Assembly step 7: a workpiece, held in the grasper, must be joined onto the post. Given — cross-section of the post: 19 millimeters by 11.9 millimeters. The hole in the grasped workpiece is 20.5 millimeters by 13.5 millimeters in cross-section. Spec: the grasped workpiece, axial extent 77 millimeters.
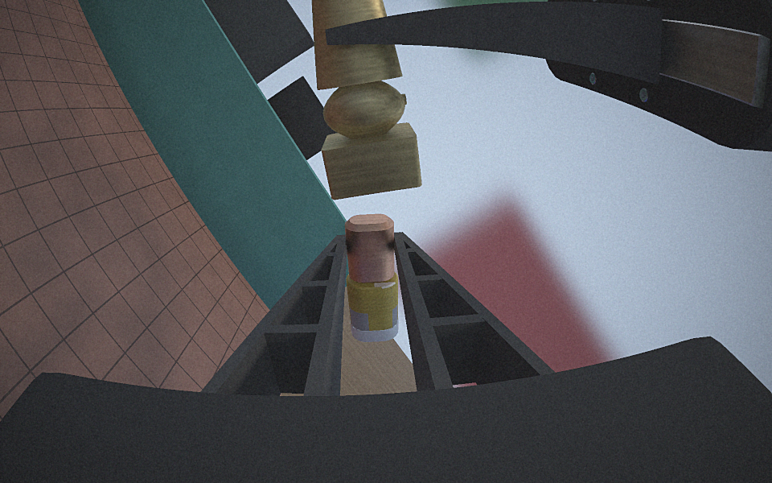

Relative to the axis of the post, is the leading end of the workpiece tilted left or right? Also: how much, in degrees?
7 degrees right

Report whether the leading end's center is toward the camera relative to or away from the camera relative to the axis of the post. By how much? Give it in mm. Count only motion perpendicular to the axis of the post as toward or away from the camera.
4 mm toward

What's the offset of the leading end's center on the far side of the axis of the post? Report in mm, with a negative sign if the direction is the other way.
-4

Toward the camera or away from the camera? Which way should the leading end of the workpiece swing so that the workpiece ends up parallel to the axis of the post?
Away

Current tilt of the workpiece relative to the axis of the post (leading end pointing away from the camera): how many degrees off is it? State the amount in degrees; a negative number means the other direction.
-2
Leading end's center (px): (375, 181)
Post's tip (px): (369, 218)
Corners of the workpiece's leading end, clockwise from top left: (335, 177), (413, 165), (422, 186), (331, 201)
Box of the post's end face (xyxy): [349, 213, 388, 224]
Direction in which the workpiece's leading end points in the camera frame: [0.14, 0.86, 0.50]
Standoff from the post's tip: 17 mm
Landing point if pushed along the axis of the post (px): (377, 223)
